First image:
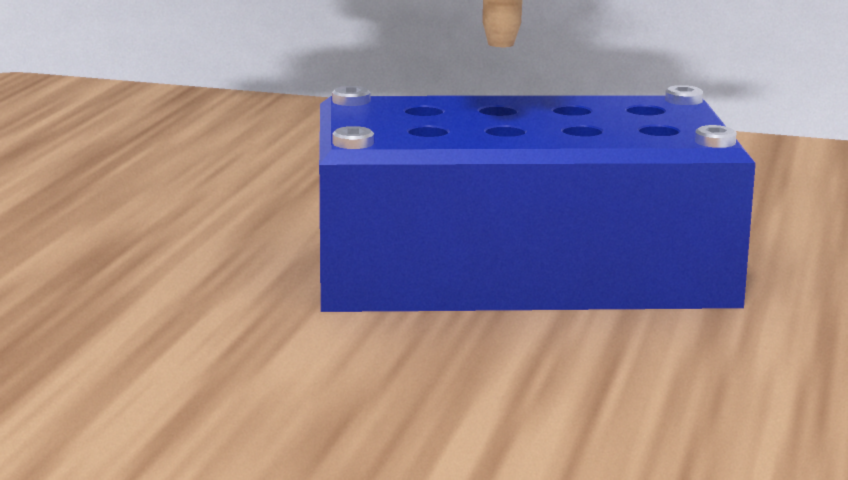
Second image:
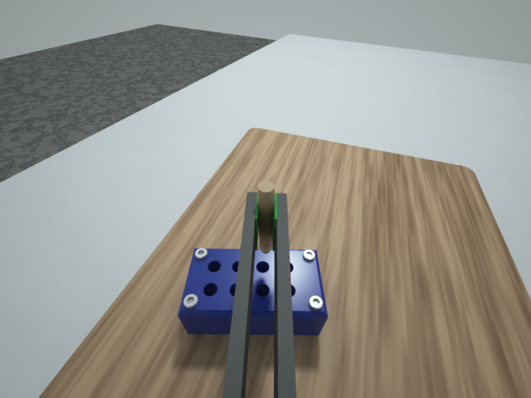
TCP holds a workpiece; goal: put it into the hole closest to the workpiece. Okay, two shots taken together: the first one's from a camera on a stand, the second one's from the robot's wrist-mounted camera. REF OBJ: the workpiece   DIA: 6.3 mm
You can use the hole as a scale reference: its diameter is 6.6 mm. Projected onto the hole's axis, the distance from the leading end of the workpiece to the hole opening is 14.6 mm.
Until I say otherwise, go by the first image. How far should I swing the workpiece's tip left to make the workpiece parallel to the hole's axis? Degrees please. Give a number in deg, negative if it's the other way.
-1

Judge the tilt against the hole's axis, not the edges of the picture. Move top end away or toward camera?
toward

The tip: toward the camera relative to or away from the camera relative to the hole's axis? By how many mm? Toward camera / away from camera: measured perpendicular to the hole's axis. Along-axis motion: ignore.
Toward, 1 mm
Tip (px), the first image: (500, 44)
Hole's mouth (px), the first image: (505, 130)
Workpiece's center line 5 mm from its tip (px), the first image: (502, 14)
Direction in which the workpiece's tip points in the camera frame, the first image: [-0.03, 0.96, 0.29]
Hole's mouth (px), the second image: (262, 266)
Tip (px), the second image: (265, 250)
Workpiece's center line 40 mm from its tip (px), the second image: (266, 192)
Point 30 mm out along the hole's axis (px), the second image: (263, 231)
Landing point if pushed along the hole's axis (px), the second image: (265, 266)
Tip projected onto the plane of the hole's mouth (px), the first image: (498, 131)
